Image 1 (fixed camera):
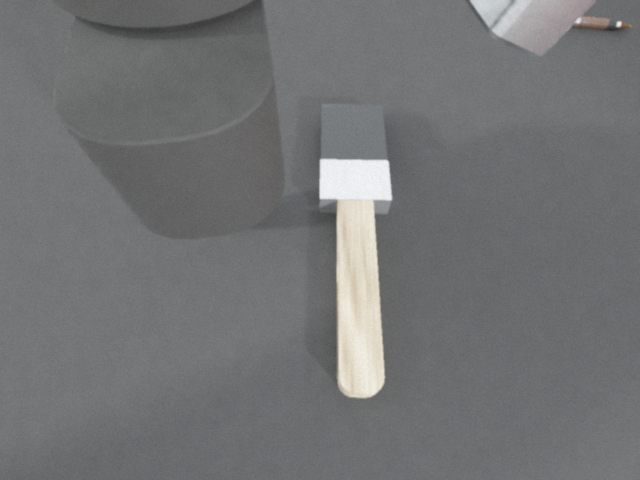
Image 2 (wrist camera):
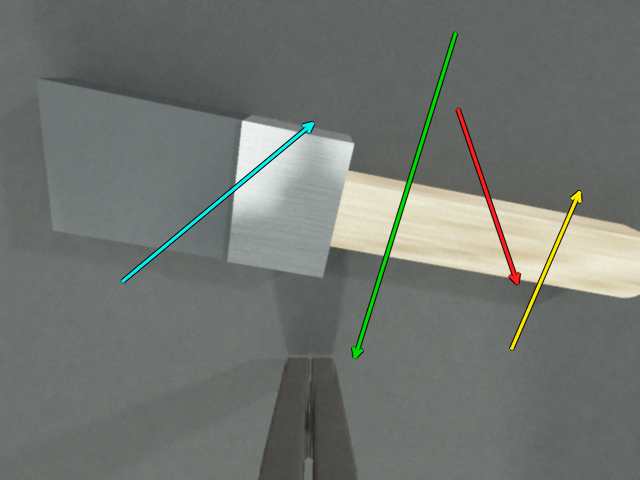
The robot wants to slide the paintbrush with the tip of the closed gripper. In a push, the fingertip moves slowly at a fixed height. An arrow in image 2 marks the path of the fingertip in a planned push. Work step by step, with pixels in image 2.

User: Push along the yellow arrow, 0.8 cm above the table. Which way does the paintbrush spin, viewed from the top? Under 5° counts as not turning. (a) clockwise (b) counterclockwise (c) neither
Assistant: Center of mass: (331, 206)
Path: (511, 348) to (579, 192)
Looking along the push, its line passes 6.4 cm right of the center of mass.
Pushing on the right turns it counterclockwise.
Answer: b
